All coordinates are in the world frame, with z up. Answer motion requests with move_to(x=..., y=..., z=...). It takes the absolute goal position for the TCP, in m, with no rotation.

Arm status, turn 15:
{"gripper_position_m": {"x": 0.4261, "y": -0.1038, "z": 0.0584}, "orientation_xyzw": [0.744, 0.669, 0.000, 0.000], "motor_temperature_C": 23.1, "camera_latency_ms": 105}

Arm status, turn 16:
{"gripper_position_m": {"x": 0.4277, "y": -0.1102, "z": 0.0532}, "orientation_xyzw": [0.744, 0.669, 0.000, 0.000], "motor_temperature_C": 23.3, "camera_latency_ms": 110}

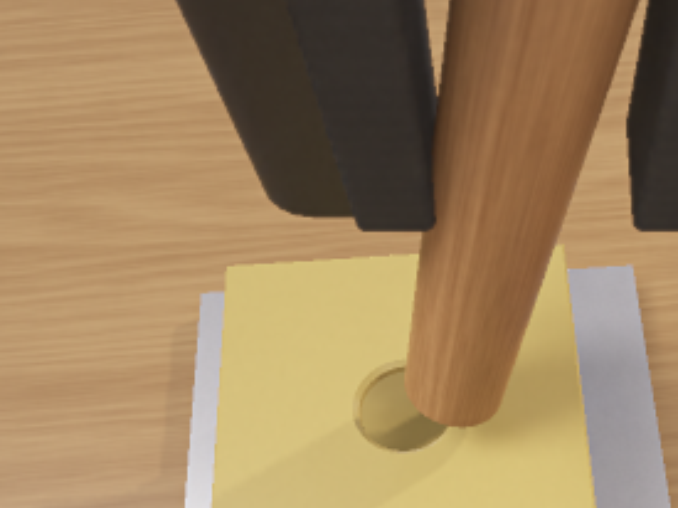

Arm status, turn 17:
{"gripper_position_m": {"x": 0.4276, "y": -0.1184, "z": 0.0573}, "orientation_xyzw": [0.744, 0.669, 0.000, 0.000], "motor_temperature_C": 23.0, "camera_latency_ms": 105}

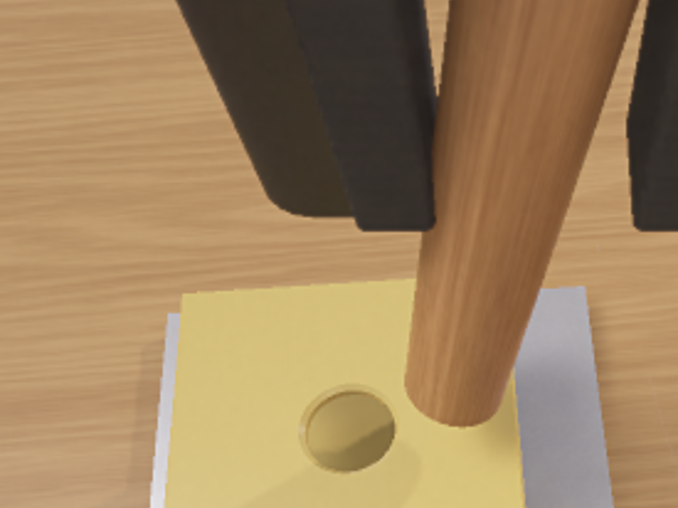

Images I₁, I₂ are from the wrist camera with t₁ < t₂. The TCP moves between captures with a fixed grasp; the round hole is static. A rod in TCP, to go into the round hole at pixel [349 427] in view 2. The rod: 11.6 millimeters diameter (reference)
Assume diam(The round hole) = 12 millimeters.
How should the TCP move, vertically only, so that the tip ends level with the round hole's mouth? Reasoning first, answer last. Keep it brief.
Now at {"x": 0.4276, "y": -0.1184, "z": 0.0573}
Move by {"x": 0.0000, "y": 0.0000, "z": -0.0086}
x: 0.4276 + 0.0000 = 0.4276
y: -0.1184 + 0.0000 = -0.1184
z: 0.0573 - 0.0086 = 0.0487
=> move_to(x=0.4276, y=-0.1184, z=0.0487)
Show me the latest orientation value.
[0.744, 0.669, 0.000, 0.000]
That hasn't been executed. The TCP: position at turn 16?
{"x": 0.4277, "y": -0.1102, "z": 0.0532}
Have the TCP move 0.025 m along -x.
move_to(x=0.4026, y=-0.1184, z=0.0573)
